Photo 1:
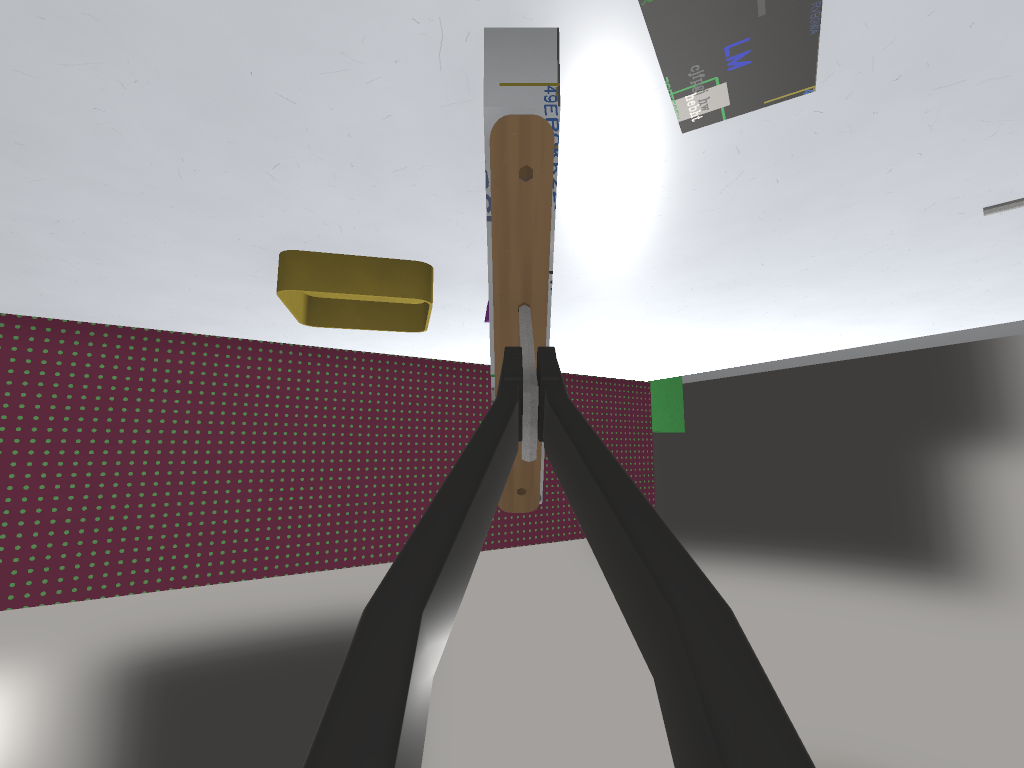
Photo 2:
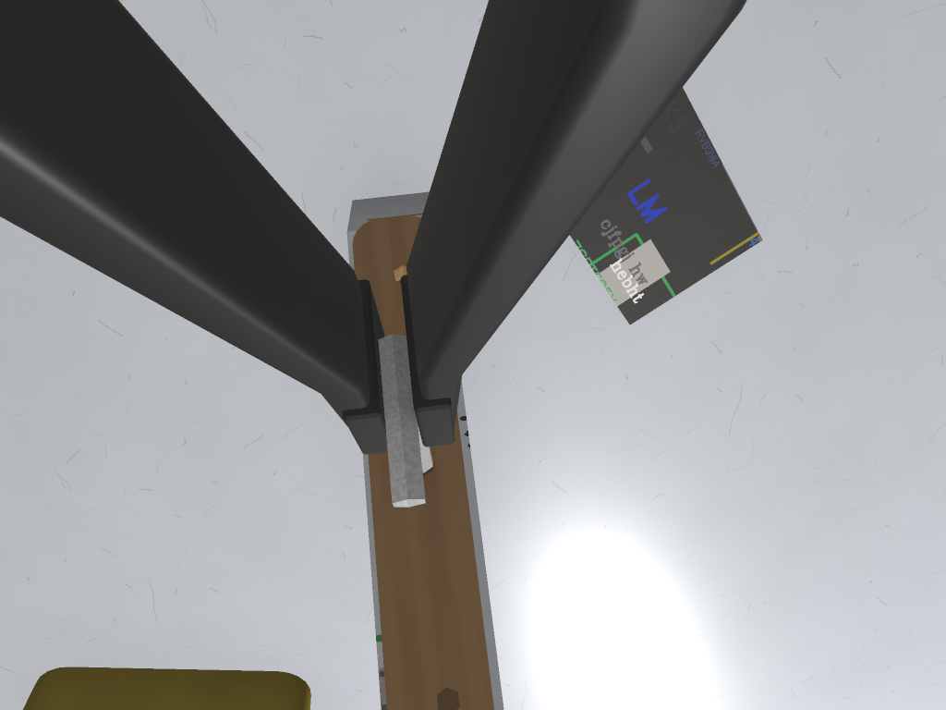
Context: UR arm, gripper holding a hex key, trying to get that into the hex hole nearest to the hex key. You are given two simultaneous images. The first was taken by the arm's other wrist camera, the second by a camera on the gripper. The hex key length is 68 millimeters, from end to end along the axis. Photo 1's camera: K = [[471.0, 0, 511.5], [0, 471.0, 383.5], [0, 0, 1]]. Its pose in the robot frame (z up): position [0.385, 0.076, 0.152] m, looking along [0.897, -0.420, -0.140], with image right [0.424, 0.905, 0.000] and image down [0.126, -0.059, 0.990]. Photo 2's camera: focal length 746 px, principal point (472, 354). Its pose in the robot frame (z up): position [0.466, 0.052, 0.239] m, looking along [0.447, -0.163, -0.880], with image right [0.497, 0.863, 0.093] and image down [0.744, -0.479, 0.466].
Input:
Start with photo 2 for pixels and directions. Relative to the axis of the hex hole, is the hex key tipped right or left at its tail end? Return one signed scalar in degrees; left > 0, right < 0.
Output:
-0.2
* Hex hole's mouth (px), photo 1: (524, 308)
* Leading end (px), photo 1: (524, 310)
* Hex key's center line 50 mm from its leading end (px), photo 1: (528, 370)
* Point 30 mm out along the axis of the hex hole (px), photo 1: (526, 340)
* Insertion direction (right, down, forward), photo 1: [0.00, -0.52, 0.85]
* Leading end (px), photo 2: (422, 462)
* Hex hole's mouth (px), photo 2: (422, 464)
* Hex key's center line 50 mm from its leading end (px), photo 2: (404, 391)
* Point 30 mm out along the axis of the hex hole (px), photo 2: (412, 427)
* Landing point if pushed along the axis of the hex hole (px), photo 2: (423, 464)
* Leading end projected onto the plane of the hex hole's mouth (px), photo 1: (524, 308)
